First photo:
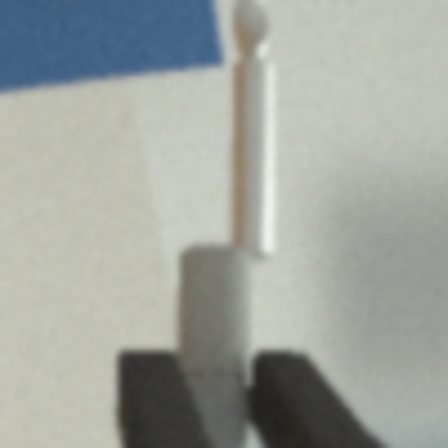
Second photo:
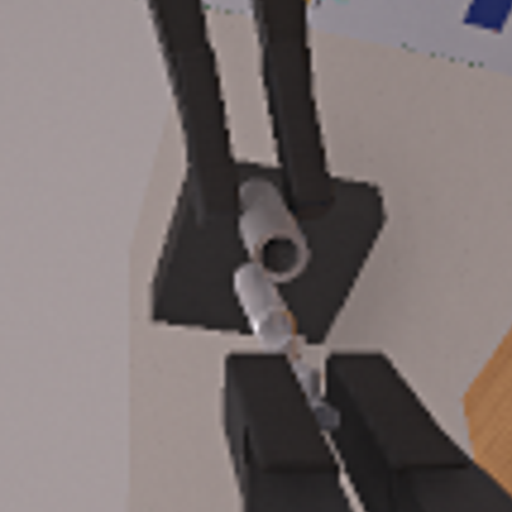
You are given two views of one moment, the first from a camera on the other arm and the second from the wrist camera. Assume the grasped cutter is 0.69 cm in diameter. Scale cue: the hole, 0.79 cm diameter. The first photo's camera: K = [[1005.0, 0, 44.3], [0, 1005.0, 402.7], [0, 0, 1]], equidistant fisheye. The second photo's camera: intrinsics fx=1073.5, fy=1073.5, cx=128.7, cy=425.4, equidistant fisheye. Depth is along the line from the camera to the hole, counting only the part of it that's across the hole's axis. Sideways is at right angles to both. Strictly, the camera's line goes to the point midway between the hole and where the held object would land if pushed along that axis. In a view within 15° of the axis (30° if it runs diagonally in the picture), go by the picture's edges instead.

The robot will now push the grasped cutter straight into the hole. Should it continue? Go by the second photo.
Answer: No. Swing the grasped cutter's rear end 2° left and 7° away from the camera, pivoting on its leading end. Shift the grasped cutter 7.2 mm right and 1.8 mm towards the camera. Then guide it straight in.
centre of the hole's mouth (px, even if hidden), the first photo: (215, 257)
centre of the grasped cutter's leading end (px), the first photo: (250, 257)
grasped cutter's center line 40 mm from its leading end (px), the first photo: (252, 37)
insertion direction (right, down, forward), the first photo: [-0.07, 0.97, -0.23]
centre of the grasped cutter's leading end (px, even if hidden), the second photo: (250, 279)
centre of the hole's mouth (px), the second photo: (280, 255)
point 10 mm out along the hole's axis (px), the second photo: (287, 272)
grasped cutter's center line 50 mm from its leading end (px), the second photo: (288, 355)
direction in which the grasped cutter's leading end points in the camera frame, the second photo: [-0.01, -0.36, 0.93]
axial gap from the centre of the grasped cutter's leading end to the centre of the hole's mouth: 2.0 mm
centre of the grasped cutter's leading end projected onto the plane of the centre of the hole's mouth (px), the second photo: (249, 276)
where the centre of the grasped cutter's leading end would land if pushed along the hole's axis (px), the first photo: (250, 269)

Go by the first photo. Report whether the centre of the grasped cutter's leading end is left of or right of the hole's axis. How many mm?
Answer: right, 5.6 mm

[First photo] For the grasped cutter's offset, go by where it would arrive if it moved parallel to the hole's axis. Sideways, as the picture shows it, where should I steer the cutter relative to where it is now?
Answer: Further left
